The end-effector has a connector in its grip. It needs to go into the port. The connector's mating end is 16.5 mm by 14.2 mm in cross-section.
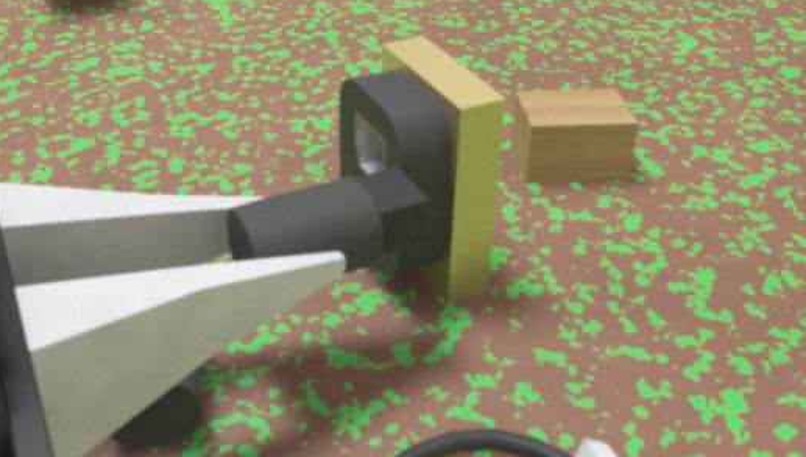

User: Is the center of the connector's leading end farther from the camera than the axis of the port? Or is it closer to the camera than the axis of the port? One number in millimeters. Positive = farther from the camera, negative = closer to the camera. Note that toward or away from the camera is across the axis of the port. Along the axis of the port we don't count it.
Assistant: -18
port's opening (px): [370, 151]
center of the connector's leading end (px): [412, 206]
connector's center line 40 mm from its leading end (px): [261, 248]
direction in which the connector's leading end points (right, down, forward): [0.89, -0.21, 0.40]
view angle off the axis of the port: 68 deg
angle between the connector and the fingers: 0 deg
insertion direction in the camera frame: [0.89, -0.21, 0.40]
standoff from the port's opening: 0 mm
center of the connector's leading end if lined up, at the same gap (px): [369, 152]
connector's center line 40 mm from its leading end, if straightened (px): [261, 247]
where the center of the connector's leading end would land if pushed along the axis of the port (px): [412, 206]
